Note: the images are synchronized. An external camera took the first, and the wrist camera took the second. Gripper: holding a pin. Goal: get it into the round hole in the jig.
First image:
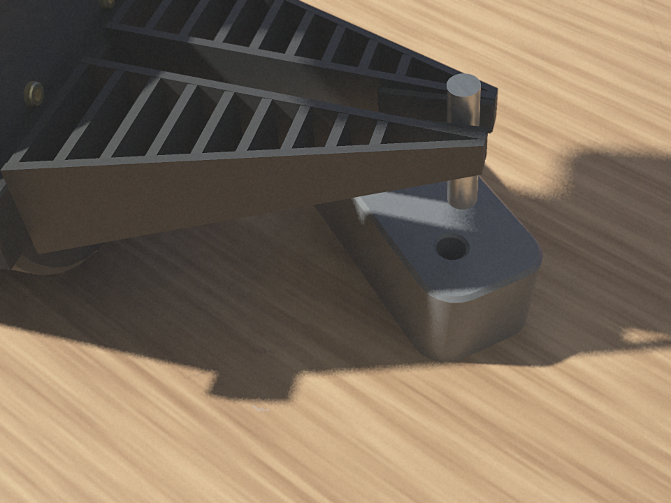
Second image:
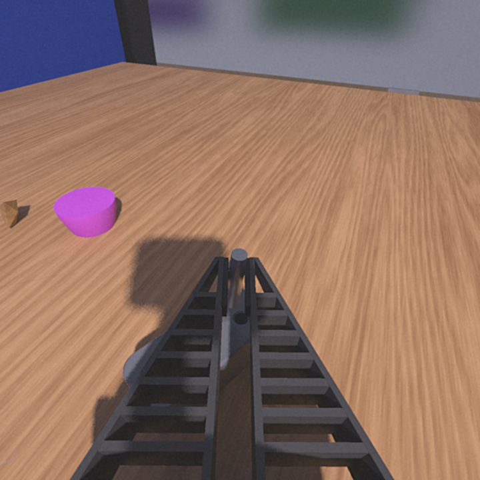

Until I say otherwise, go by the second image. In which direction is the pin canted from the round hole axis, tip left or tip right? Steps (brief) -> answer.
Tip at (232, 302)
30 mm back along its center line: (238, 258)
If it were straight, that would be at (232, 252)
The difference has a component of 6.8 px right
At about 2.62 px/mm, that's 6.8 / 2.62 = 2.6 mm
Its back end leans asin(2.6 / 30) = 5° that way, so its tip points left
So: left
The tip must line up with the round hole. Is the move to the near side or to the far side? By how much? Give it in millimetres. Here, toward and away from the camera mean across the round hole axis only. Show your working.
The second image: tip at (232, 302), round hole at (241, 317)
The first image: tip at (462, 198), round hole at (451, 246)
Let g be the gap along the axis, d the offset away from the second image's camera, and s the offset to the right in the second image
s ≈ -4.2 mm
In the second image it looks 6.6 mm out along the axis: 0.58 g + 0.81 d + 0.02 s = 6.6
In the first image it looks 10.4 mm out along the axis: 0.67 g - 0.06 d - 0.74 s = 10.4
Solving: g = 10.9 mm, d = 0.4 mm
So: near side, 0.4 mm
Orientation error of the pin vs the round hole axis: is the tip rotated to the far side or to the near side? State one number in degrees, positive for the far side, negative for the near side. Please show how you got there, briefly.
If it were straight, the pin would be seen about 38° from end-on
It's seen about 34° from end-on
Its back end leans 38 - 34 = 4° to the near side, so its tip points to the far side
So: 4
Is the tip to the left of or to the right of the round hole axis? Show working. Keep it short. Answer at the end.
Tip at (232, 302), round hole at (241, 317)
Gap along the axis ≈ 10.9 mm
Pushed straight in, it lands at (232, 316)
Its miss has a component of 9.0 px left
Scale that way ≈ 2.12 px/mm
Offset = 9.0 / 2.12 = 4.2 mm
So: left
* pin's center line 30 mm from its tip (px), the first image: (463, 93)
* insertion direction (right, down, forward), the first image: [-0.01, 0.66, 0.75]
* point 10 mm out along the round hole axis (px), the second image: (241, 304)
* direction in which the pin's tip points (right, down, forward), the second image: [-0.10, 0.70, 0.70]
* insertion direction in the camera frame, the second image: [-0.02, 0.77, 0.64]
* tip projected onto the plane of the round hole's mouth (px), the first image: (456, 232)
